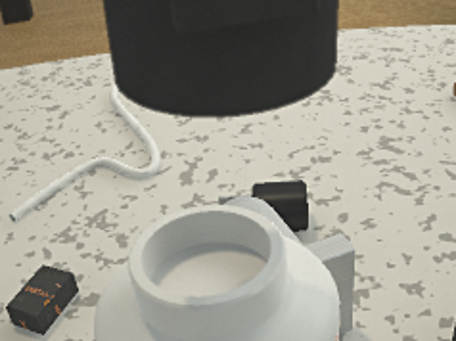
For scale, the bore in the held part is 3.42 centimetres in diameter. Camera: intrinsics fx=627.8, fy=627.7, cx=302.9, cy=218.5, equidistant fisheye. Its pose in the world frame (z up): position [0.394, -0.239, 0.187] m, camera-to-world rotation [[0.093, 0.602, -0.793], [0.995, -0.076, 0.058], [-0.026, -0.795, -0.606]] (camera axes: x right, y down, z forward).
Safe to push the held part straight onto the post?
Not yet. Move the held part 8 mm left and 2 mm toward the camera. Then guide it straight on.
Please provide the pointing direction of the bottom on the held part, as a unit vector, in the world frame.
[-0.03, -0.03, -1.00]
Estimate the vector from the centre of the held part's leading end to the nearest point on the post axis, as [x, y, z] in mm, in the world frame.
[2.6, -7.8, 0.0]
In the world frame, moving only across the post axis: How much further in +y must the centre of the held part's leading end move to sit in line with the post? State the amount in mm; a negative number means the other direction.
-8
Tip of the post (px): (205, 250)
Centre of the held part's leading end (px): (225, 64)
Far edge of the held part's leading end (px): (218, 25)
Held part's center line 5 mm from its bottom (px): (223, 37)
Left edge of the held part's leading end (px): (114, 75)
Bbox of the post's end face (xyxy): [130, 205, 282, 305]
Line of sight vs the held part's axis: 65°
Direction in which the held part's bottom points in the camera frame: [-0.01, 0.78, 0.63]
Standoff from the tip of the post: 40 mm
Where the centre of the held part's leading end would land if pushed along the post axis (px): (242, 239)
